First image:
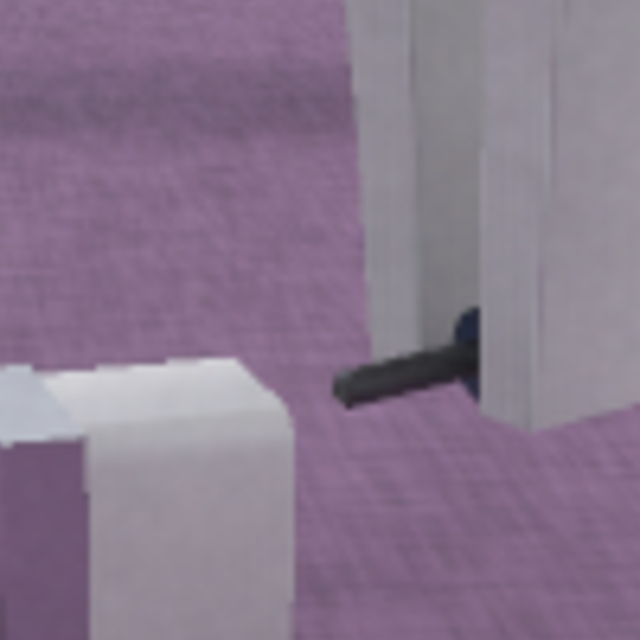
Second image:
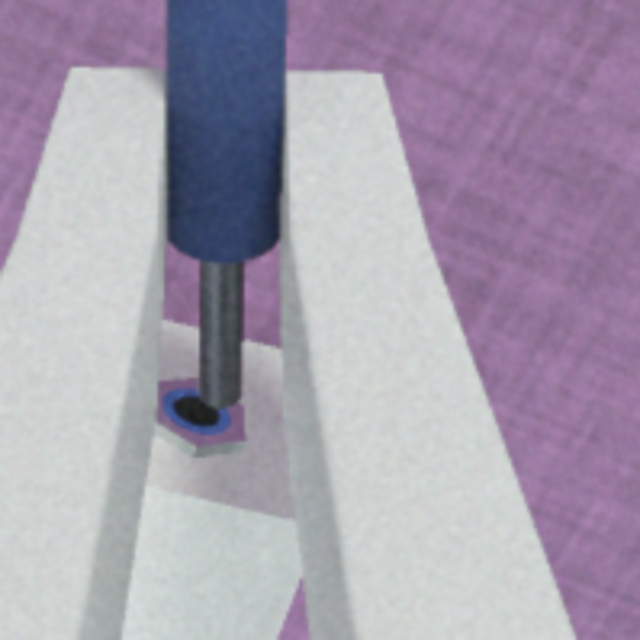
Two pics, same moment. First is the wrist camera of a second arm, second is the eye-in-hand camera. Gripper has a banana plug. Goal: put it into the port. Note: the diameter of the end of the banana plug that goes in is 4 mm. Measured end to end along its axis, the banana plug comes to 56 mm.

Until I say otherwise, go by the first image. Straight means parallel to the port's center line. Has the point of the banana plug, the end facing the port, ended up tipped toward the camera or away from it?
Toward the camera
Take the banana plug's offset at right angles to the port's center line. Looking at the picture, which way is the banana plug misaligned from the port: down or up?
Up
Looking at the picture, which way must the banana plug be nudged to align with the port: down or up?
Down
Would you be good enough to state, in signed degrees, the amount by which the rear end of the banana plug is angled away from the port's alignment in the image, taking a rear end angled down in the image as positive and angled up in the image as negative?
-7°
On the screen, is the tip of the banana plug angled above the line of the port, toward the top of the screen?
No
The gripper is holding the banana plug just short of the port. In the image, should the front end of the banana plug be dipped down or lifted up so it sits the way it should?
up
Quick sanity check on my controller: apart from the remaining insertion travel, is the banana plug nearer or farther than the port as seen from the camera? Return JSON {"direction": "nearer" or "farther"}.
{"direction": "nearer"}
